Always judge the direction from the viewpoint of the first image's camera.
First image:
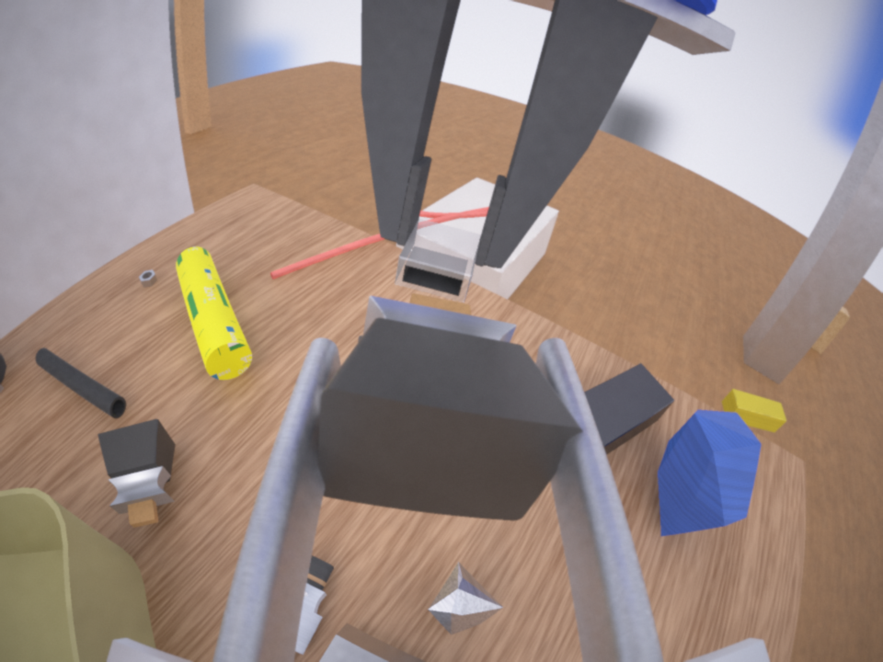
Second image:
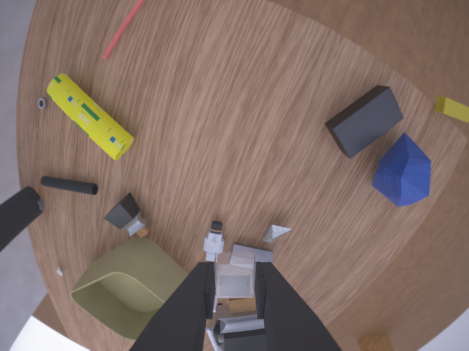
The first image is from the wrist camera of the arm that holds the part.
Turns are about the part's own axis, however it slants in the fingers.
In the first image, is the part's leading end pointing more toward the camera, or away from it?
Away
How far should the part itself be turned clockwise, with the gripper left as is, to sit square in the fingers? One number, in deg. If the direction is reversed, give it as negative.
-13
